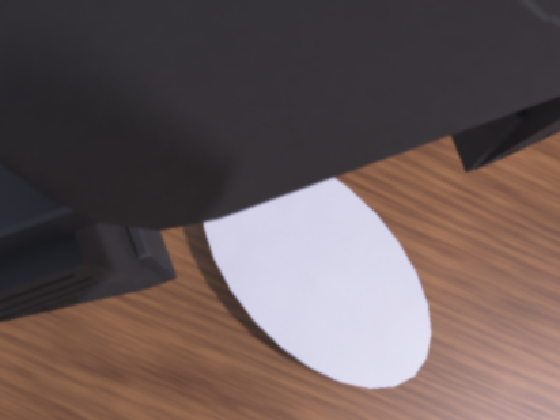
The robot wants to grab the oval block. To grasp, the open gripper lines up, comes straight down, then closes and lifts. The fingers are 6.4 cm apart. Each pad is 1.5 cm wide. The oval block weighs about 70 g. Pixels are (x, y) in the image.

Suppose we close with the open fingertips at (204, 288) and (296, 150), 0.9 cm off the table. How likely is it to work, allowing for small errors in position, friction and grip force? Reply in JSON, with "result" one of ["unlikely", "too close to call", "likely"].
{"result": "likely"}
